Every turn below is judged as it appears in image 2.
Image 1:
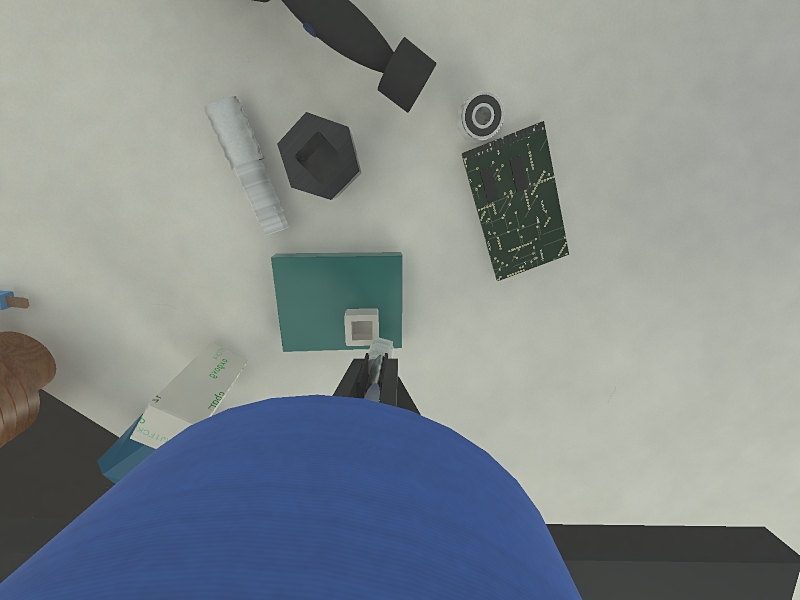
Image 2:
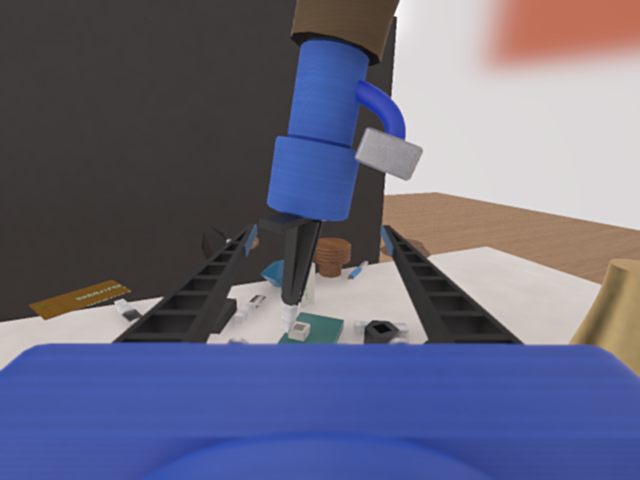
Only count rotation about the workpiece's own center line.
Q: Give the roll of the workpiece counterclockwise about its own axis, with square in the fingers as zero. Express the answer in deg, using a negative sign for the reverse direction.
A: -16
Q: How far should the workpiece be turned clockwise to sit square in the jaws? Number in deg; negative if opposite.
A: -16
